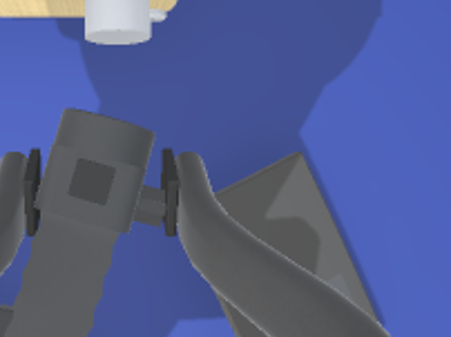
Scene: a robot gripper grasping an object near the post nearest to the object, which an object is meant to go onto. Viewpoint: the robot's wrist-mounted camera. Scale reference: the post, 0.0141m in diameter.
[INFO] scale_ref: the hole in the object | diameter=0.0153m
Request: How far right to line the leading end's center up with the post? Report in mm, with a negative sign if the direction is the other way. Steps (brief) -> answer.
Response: Leading end at (109, 121), post at (117, 37)
Gap along the axis ≈ 17.9 mm
Pushed straight on, it lands at (109, 39)
Its miss has a component of 8.2 px left
Scale that way ≈ 4.64 px/mm
Offset = 8.2 / 4.64 = 1.8 mm
=> 1.8
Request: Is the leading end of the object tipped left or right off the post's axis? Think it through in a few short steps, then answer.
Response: Leading end at (109, 121)
30 mm back along its center line: (70, 257)
If it were straight, that would be at (109, 262)
The difference has a component of 39.0 px left
At about 4.83 px/mm, that's 39.0 / 4.83 = 8.1 mm
Its rear end leans asin(8.1 / 30) = 16° that way, so its leading end points right
=> Right
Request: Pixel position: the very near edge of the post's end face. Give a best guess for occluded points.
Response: (117, 29)
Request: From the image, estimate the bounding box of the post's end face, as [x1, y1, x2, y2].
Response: [84, 29, 150, 44]
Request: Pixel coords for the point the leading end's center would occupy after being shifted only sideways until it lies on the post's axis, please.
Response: (118, 120)
